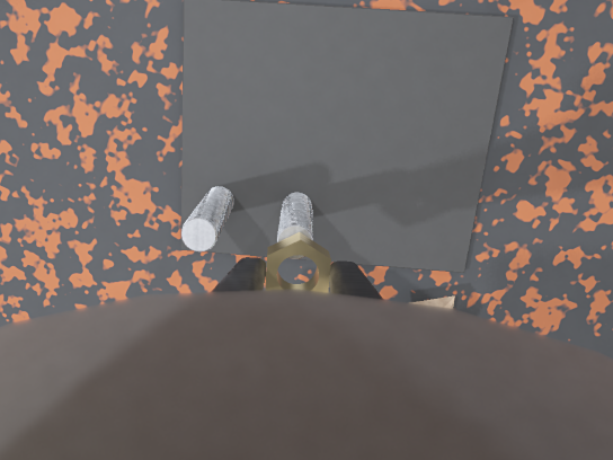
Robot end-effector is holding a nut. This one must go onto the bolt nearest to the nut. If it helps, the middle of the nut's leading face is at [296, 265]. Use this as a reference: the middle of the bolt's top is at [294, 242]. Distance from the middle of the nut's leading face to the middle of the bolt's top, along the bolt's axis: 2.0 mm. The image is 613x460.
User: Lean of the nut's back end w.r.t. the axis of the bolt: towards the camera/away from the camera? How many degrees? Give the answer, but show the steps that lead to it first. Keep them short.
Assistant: If it were straight, the nut would be seen about 20° from end-on
It's seen about 17° from end-on
Its back end leans 20 - 17 = 3° towards the camera, so its leading end points away from the camera
Answer: towards, 3 deg
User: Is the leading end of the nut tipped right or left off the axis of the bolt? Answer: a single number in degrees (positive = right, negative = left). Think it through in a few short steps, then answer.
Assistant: Leading end at [296, 265]
10 mm back along its center line: [298, 277]
If it were straight, that would be at [296, 279]
The difference has a component of 1.7 px right
At about 4.02 px/mm, that's 1.7 / 4.02 = 0.4 mm
Its back end leans asin(0.4 / 10) = 2° that way, so its leading end points left
Answer: -2
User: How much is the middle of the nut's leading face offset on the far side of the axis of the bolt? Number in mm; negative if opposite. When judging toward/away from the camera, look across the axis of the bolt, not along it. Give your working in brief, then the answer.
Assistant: Leading end at [296, 265], bolt at [294, 242]
Gap along the axis ≈ 2.0 mm
Pushed straight on, it lands at [296, 262]
Its miss has a component of 20.0 px away from the camera
Scale that way ≈ 3.53 px/mm
Offset = 20.0 / 3.53 = 5.7 mm
Answer: 5.7
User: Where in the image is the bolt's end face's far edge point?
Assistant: [294, 259]
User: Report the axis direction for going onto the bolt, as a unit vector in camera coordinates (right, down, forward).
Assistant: [0.07, -0.33, 0.94]
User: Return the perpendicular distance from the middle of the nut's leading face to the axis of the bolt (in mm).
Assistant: 5.7 mm
